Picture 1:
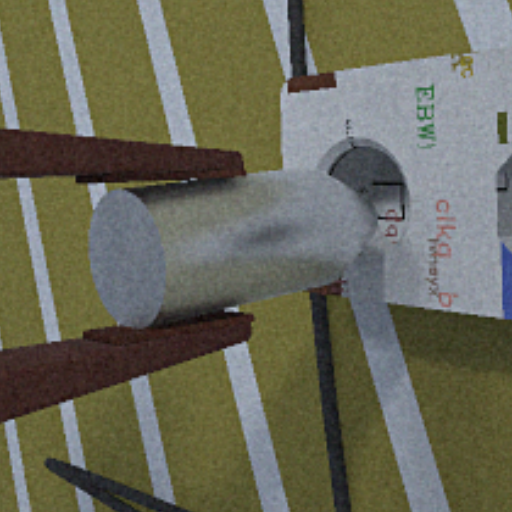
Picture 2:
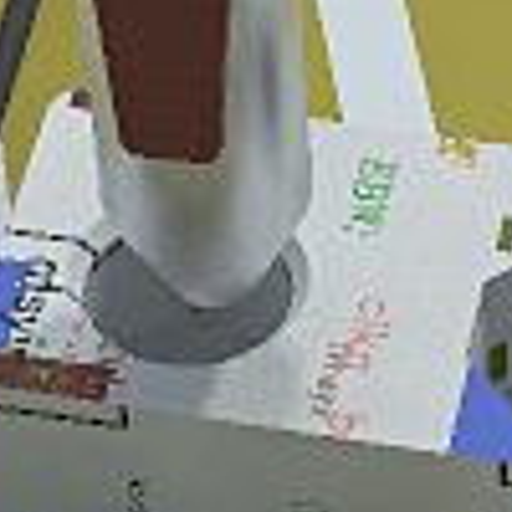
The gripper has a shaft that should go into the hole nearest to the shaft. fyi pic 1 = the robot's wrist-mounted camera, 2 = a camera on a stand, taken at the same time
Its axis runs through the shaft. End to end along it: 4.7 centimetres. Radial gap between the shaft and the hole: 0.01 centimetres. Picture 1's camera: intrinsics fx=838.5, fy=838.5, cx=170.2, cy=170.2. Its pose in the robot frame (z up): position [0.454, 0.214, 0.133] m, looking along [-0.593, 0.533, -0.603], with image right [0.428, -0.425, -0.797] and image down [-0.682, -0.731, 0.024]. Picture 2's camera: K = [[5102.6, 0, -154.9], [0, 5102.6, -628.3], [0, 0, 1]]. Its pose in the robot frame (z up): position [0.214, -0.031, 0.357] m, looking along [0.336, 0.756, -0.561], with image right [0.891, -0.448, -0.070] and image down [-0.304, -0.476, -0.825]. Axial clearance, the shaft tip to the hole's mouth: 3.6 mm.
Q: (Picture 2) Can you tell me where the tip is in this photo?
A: (214, 273)
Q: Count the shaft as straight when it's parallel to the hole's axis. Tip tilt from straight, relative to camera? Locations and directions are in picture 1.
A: 2° toward the camera.
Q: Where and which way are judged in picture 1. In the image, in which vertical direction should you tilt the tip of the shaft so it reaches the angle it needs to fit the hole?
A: Down
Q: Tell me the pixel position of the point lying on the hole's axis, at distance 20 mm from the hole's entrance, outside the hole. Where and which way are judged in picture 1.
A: (275, 208)
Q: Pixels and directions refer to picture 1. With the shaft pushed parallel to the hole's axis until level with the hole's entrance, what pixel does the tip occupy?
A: (372, 216)
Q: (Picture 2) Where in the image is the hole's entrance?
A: (187, 277)
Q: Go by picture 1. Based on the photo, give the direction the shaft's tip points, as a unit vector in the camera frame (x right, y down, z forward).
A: [0.81, -0.09, 0.58]
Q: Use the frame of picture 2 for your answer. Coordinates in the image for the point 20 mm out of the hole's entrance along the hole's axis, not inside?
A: (180, 118)
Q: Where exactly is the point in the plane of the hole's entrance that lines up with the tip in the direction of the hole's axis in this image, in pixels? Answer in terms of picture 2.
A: (216, 301)
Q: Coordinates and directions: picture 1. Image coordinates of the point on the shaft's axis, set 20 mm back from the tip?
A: (271, 233)
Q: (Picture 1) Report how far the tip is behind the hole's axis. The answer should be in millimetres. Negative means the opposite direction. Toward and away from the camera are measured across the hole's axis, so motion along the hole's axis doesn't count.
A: -3.0
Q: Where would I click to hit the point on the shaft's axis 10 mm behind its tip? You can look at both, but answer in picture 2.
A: (207, 198)
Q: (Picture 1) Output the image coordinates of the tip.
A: (358, 217)
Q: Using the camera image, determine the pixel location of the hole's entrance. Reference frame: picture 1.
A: (357, 202)
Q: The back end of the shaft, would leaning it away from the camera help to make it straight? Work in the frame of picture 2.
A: Yes
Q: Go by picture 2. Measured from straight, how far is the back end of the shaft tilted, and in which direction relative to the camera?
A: 3°, toward the camera
